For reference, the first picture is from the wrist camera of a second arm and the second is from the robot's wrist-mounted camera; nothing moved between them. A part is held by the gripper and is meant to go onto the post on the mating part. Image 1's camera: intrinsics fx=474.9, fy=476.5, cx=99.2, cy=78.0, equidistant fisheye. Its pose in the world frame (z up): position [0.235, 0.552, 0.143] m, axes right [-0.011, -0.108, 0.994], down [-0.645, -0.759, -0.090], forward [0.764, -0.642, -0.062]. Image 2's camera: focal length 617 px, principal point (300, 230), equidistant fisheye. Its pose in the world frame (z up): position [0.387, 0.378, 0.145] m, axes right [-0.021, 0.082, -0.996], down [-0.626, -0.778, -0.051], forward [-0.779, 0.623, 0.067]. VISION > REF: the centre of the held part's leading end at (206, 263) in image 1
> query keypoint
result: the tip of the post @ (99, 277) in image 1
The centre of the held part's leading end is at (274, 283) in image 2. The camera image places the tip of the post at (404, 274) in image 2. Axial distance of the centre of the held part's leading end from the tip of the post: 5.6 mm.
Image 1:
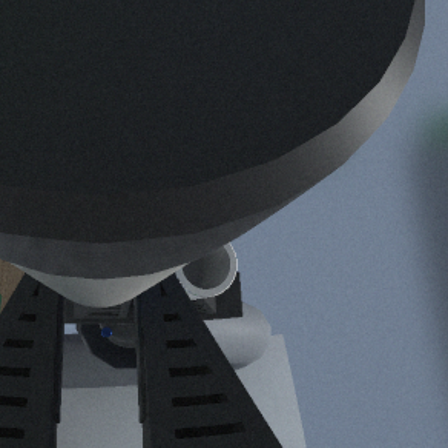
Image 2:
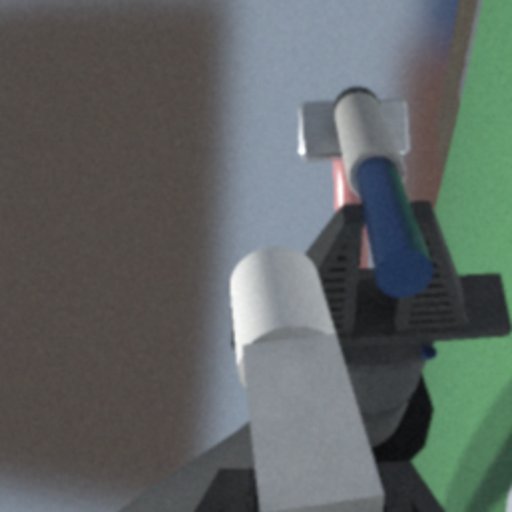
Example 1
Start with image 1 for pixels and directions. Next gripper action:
Swing the part's back end 7.4 deg to the right, pivoting on its leading end. Shift the part 26.4 mm to the left and 3.0 mm toward the bottom of the picture. Then slide it straight on.
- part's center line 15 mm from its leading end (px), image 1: (188, 270)
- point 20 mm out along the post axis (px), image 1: (99, 283)
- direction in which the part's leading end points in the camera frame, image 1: [0.13, -0.47, -0.87]
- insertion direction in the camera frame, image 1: [0.00, -0.48, -0.88]
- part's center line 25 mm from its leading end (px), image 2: (291, 369)
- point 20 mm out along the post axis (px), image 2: (421, 336)
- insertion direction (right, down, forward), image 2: [-0.01, -0.50, 0.87]
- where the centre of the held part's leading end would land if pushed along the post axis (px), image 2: (275, 267)
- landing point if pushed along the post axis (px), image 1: (211, 261)
